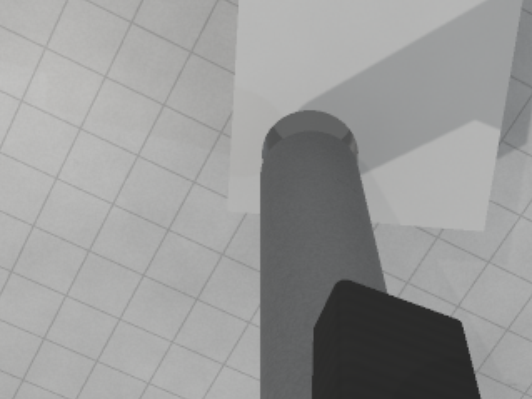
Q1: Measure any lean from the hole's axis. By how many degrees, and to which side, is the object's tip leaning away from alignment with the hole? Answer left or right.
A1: 5 degrees, left

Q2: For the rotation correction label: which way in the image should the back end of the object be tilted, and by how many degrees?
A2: Left, 5°

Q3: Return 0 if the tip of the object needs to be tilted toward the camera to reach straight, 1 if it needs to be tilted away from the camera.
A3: 1

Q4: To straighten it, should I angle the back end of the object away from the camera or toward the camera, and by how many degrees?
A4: Toward the camera, 2 degrees

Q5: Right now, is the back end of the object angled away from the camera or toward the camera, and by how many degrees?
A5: Away from the camera, 2 degrees
